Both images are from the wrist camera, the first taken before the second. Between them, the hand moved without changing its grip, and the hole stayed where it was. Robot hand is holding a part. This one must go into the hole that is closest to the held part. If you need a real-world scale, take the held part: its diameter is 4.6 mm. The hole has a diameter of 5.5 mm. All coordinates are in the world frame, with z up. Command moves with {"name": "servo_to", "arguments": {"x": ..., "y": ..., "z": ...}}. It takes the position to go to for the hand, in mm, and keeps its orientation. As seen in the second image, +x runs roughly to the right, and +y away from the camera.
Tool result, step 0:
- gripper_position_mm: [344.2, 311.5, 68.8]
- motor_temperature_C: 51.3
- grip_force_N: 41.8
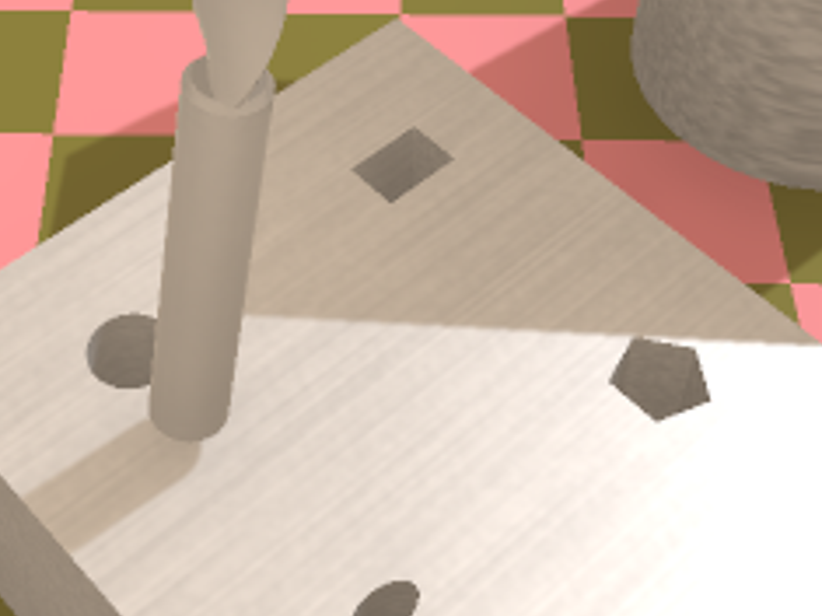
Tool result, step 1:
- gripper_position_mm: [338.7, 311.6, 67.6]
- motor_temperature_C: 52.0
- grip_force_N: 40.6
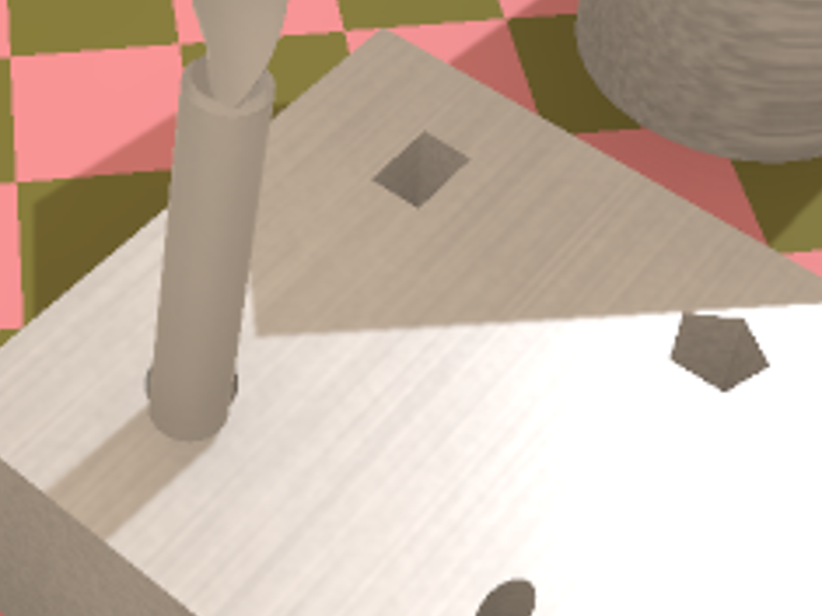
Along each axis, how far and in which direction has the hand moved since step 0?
[-5.5, 0.1, -1.2]

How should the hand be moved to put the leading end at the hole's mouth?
{"name": "servo_to", "arguments": {"x": 338.8, "y": 313.9, "z": 67.3}}

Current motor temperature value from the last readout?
52.0 C
